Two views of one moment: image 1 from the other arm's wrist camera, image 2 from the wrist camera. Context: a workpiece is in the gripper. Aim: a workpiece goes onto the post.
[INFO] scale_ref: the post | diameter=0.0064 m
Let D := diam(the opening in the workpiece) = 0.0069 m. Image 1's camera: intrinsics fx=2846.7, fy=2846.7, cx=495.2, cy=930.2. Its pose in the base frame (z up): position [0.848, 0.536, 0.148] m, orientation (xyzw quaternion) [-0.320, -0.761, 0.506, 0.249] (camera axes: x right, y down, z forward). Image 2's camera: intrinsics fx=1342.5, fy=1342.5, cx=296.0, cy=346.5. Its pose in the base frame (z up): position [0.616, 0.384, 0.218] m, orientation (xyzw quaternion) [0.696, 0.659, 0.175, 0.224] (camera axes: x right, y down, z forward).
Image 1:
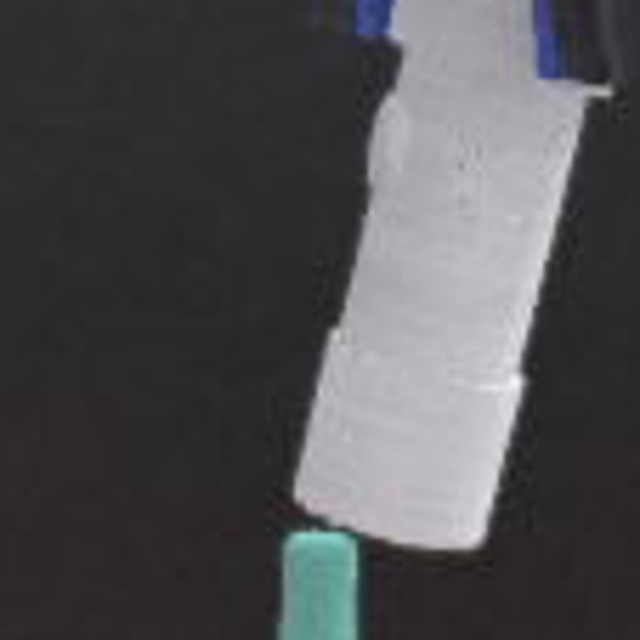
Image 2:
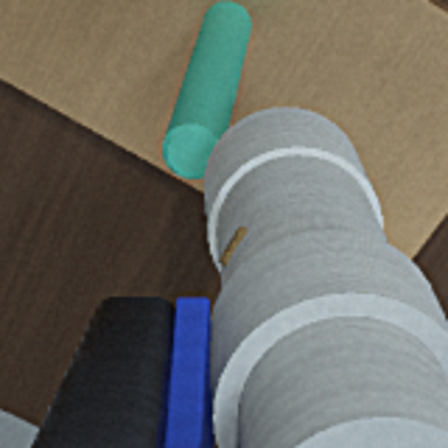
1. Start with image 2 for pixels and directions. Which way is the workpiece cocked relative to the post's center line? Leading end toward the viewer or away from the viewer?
away

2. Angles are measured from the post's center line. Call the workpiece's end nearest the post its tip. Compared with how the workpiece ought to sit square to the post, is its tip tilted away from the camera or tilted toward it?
Away from the camera

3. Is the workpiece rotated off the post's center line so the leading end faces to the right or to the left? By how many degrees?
left, 7 deg

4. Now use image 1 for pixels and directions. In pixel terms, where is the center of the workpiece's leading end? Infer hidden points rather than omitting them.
(387, 516)

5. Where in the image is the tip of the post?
(320, 537)

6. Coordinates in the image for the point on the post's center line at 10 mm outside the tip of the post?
(324, 424)

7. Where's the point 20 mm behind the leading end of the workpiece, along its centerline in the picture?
(444, 286)

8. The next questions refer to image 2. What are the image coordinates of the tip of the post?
(191, 154)

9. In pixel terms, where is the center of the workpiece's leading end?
(283, 184)

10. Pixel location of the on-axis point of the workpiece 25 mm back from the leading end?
(307, 276)

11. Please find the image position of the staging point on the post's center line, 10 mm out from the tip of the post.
(179, 197)

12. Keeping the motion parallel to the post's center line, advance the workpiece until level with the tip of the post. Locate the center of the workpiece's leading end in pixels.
(285, 167)

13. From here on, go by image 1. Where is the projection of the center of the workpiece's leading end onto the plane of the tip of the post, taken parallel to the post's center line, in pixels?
(386, 563)

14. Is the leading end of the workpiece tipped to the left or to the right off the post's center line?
left

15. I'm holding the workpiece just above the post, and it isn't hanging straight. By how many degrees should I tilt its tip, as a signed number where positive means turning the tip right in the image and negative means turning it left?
11°
